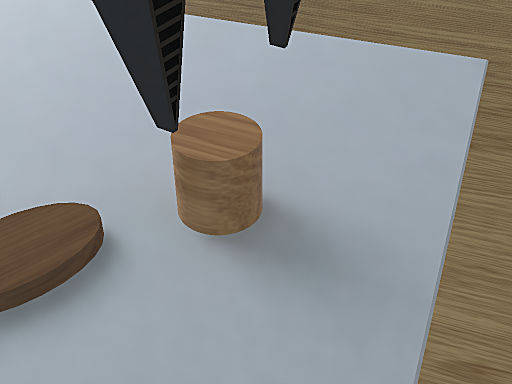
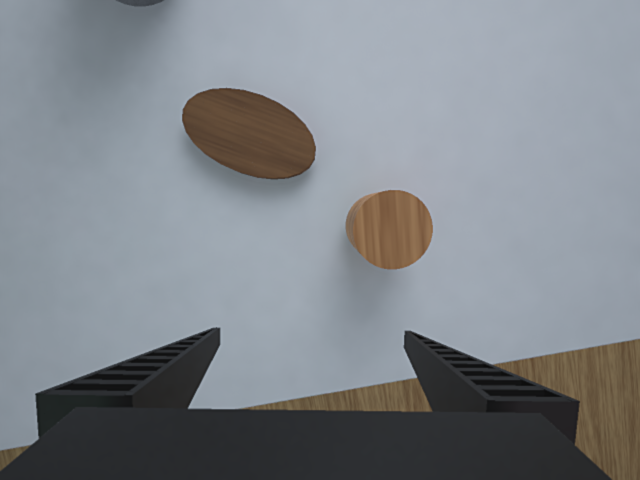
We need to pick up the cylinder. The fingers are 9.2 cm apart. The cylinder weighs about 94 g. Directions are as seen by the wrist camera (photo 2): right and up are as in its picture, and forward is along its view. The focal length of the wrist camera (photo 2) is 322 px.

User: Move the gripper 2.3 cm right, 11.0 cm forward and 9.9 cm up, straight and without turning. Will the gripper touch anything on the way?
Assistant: Yes

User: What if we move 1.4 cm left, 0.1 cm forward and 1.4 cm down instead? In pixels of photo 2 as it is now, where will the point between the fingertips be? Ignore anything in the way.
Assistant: [285, 365]

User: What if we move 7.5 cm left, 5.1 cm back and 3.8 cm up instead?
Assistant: [91, 271]
